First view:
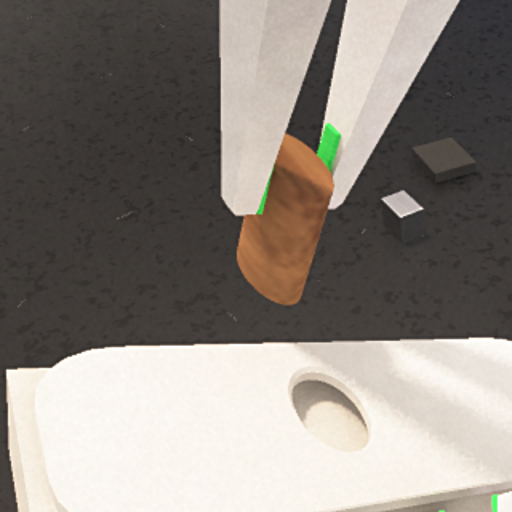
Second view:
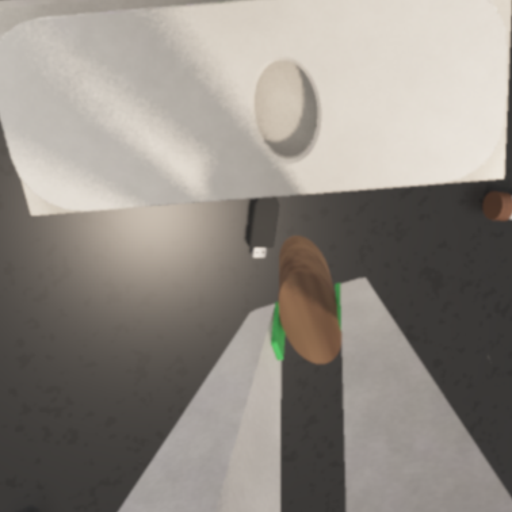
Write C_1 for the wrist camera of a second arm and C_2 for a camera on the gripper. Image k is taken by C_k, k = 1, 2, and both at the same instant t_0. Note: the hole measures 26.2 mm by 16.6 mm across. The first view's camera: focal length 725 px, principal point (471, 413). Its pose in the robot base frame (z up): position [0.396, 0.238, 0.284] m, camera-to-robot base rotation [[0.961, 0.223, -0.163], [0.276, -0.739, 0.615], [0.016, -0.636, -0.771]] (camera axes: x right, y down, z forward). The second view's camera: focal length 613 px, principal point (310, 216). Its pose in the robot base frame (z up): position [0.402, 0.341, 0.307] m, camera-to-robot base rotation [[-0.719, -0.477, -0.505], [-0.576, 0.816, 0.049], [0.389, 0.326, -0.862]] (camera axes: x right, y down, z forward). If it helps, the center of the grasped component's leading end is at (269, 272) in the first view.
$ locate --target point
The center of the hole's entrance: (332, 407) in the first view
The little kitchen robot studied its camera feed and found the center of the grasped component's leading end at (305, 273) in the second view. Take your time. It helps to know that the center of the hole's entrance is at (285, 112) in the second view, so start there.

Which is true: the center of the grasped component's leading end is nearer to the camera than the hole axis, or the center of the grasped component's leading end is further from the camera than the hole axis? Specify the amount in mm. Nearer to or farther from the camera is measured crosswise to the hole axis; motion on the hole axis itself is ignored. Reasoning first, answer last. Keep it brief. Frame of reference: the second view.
The second view: leading end at (305, 273), hole at (285, 112)
The first view: leading end at (269, 272), hole at (332, 407)
Let g be the gap along the axis, d the offset away from the second view's camera, and s the offset to the right in the second view
s ≈ 7.2 mm
In the second view it looks 43.5 mm out along the axis: 0.23 g + 0.97 d - 0.1 s = 43.5
In the first view it looks 27.5 mm out along the axis: 0.76 g + 0.58 d - 0.28 s = 27.5
Solving: g = 4.9 mm, d = 44.4 mm
So: Further, 44.4 mm
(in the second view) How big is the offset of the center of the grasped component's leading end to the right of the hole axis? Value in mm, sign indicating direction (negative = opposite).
7.2
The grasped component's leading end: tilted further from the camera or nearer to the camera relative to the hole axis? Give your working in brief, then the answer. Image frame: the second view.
Leading end at (305, 273)
30 mm back along its center line: (310, 313)
If it were straight, that would be at (304, 333)
The difference has a component of 19.2 px nearer to the camera
At about 3.66 px/mm, that's 19.2 / 3.66 = 5.2 mm
Its rear end leans asin(5.2 / 30) = 10° that way, so its leading end points further from the camera
So: Further
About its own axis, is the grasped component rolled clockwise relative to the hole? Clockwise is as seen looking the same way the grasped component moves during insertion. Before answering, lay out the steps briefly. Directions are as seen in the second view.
Across its leading end, its midline runs from (282, 281) to (327, 266)
Matched to the hole, that would run from (281, 276) to (328, 271)
So it's rolled about 14° anticlockwise
So: No
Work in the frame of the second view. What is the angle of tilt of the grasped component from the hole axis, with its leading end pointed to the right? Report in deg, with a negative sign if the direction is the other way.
-2
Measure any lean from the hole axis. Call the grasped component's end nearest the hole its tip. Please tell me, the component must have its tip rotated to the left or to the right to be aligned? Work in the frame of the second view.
To the right.
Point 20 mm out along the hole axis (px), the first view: (355, 337)
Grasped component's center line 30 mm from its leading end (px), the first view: (293, 175)
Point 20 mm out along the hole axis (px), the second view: (283, 131)
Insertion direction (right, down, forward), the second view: [-0.01, -0.39, 0.92]
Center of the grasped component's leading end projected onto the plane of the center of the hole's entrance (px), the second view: (305, 265)
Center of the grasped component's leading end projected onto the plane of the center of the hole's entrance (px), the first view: (265, 288)
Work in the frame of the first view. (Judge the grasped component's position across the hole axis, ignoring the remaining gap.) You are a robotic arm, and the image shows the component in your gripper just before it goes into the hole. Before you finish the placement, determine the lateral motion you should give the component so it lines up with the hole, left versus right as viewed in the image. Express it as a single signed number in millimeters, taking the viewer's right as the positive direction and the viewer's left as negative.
+22.3 mm
